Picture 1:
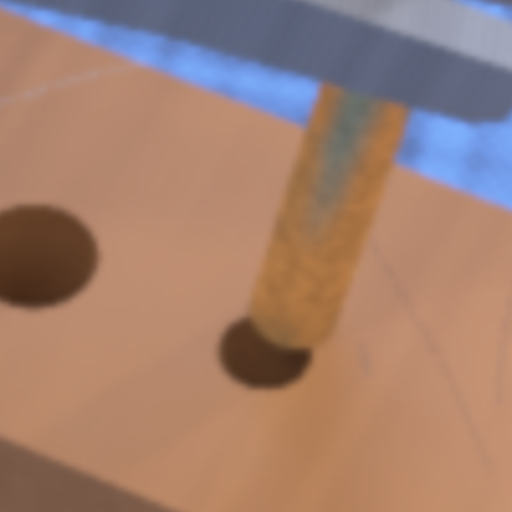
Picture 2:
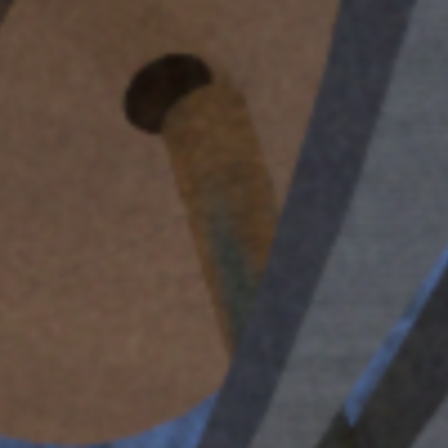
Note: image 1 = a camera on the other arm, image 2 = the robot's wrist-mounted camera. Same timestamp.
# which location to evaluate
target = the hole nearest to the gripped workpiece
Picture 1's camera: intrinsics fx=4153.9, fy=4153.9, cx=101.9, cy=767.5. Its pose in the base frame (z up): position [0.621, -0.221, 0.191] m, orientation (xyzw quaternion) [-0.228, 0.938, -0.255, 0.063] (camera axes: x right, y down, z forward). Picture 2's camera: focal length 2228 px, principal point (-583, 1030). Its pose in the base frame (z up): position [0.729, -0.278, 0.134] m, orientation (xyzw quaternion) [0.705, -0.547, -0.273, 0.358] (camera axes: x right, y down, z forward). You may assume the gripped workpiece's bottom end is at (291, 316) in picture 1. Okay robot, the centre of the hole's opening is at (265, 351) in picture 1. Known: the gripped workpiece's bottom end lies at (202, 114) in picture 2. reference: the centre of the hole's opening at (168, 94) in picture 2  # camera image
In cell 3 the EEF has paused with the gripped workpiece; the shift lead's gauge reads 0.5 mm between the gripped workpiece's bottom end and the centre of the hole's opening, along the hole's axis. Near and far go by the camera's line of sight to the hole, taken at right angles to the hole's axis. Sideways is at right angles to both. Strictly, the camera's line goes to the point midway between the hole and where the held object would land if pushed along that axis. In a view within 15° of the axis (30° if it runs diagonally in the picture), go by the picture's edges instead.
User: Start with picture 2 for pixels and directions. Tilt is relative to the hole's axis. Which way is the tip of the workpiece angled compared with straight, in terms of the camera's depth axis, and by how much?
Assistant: Toward the camera, 9°

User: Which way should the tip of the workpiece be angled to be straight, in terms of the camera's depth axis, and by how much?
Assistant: Away from the camera, 9°

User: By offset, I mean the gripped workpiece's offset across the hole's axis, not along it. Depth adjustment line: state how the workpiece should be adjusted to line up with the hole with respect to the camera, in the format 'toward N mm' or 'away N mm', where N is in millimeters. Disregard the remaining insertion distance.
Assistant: toward 1.9 mm

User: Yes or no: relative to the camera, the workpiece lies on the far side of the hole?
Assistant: Yes
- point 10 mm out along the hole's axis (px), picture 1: (271, 231)
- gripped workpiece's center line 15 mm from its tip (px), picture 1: (354, 131)
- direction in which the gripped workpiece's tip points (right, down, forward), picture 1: [-0.17, 0.51, 0.84]
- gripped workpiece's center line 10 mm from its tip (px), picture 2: (242, 242)
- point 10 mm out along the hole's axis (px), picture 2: (206, 197)
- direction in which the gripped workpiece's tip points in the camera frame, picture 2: [-0.06, -0.89, 0.46]
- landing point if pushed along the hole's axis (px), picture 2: (200, 109)
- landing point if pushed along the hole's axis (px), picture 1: (291, 322)

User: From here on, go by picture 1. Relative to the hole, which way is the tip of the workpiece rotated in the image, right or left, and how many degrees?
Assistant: Left, 10 degrees

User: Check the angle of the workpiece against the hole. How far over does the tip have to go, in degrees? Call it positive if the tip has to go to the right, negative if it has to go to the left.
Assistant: +10°

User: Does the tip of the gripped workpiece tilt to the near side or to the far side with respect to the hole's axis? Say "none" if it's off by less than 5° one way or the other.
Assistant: none

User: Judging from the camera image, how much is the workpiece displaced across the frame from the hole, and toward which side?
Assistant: 1.3 mm toward the right
